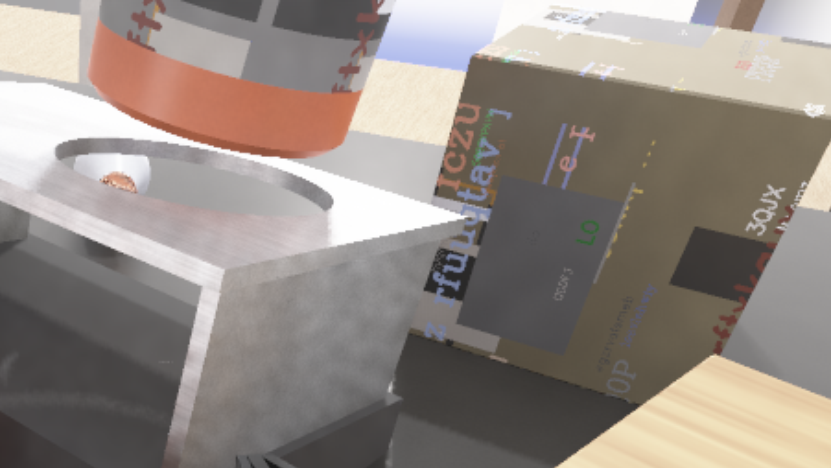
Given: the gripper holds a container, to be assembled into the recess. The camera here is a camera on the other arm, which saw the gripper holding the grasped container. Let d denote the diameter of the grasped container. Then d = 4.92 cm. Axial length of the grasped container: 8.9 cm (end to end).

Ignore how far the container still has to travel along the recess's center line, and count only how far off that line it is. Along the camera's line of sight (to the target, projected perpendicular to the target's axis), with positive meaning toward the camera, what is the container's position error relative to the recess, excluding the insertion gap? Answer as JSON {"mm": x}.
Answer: {"mm": -14}
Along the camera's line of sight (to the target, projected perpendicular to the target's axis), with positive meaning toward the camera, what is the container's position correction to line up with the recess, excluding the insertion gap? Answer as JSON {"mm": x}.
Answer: {"mm": 14}
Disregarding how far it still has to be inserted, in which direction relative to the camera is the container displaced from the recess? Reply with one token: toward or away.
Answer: away
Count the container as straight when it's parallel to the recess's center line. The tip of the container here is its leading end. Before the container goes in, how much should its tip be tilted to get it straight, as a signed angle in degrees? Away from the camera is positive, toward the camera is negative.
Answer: -5°
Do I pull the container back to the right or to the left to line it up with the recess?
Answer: left
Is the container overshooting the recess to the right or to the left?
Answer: right
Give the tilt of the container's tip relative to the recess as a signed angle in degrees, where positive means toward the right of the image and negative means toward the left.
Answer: -4°
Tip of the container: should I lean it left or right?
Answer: Right.
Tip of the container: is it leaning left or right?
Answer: Left.
